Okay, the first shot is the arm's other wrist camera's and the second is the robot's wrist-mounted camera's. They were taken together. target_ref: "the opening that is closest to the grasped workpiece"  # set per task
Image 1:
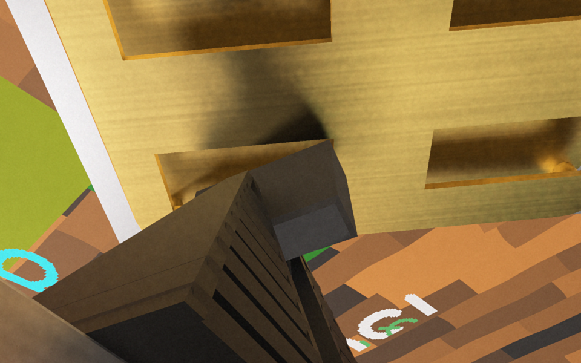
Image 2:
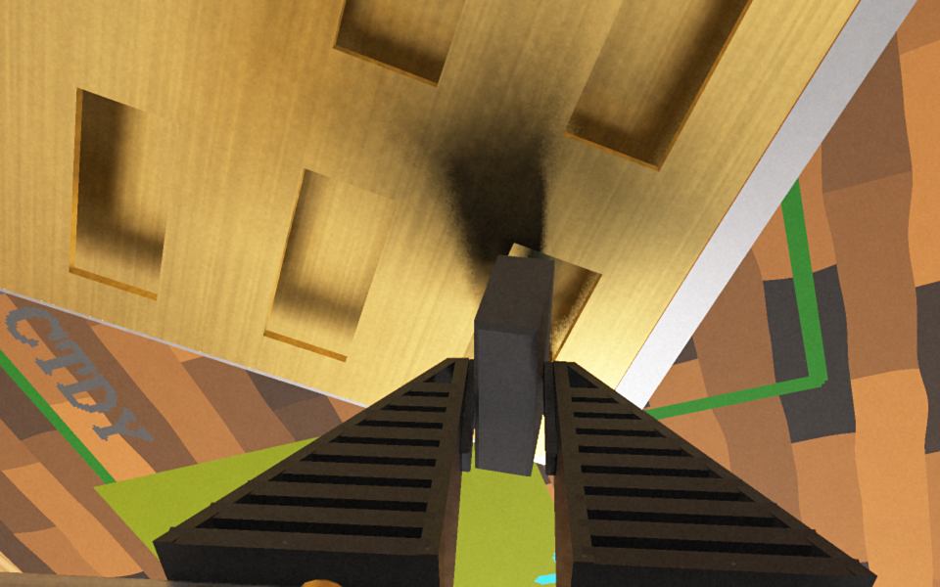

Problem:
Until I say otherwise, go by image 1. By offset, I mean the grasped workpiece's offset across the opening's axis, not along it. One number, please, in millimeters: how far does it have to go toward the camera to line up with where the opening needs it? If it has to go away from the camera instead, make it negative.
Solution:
-1.2 mm

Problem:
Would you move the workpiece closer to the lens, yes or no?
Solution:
No

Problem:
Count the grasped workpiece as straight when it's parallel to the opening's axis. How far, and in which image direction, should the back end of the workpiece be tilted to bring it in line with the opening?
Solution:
3° to the right

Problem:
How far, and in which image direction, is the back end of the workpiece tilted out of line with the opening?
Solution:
3° to the left

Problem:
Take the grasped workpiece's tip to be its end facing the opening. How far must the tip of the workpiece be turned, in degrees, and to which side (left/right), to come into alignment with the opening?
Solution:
3 degrees, left

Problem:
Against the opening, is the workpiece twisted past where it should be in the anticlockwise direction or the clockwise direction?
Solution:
anticlockwise

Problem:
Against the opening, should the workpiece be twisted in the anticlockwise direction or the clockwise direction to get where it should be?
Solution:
clockwise

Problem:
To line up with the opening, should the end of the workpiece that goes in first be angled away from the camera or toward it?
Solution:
toward

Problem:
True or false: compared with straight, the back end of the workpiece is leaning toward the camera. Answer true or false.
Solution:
true

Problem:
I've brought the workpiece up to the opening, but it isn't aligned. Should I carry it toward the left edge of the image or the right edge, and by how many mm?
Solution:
The left edge, 4.4 mm

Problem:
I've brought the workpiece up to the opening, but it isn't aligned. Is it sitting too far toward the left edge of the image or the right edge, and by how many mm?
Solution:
The right edge, 4.4 mm

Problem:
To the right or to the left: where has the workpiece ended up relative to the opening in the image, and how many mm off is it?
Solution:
To the right, 4.4 mm
